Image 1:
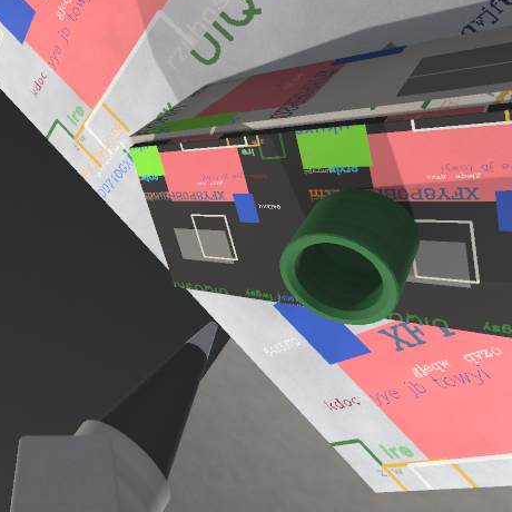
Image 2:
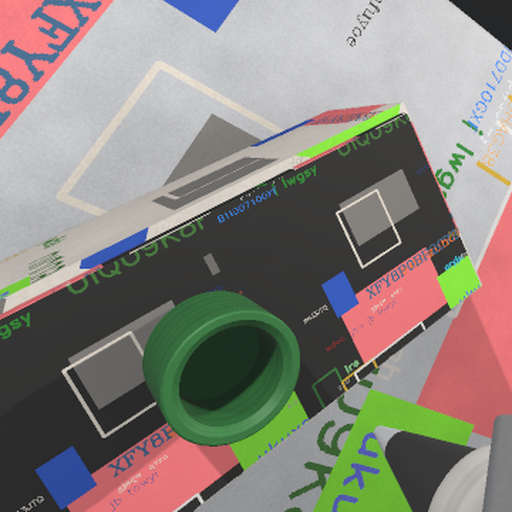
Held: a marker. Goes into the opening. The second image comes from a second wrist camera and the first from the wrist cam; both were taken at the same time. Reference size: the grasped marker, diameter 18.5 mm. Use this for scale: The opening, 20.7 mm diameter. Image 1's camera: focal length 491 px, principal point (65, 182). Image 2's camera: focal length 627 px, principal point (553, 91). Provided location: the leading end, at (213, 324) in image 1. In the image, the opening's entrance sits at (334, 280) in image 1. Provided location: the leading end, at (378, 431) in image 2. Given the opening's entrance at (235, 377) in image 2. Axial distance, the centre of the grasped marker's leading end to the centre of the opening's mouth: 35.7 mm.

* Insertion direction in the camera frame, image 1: [0.65, -0.44, 0.62]
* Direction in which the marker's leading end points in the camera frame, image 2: [-0.62, 0.09, 0.78]
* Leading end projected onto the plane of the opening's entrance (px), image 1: (275, 241)
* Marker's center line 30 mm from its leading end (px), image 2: (459, 496)

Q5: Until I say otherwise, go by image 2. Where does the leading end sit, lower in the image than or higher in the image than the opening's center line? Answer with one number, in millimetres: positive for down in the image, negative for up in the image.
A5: 4

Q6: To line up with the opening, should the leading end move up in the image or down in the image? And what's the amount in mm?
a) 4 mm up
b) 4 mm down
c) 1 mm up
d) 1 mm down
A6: a
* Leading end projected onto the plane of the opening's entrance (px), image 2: (311, 377)
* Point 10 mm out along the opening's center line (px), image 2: (248, 391)

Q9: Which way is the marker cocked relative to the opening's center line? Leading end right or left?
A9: Right

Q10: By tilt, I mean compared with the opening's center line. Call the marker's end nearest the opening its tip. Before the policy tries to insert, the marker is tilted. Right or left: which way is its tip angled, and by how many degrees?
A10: Right, 2 degrees
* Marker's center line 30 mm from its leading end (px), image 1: (142, 431)

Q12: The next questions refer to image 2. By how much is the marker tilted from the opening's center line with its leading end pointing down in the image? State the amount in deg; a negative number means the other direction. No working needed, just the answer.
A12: 1

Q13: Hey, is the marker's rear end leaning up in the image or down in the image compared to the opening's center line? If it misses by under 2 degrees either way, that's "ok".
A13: ok
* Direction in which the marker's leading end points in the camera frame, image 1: [0.62, -0.48, 0.62]

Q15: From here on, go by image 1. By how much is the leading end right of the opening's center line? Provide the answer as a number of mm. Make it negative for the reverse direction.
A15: -17

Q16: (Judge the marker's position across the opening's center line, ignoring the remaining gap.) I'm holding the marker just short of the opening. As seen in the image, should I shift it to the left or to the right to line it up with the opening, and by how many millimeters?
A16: To the right, 17 mm
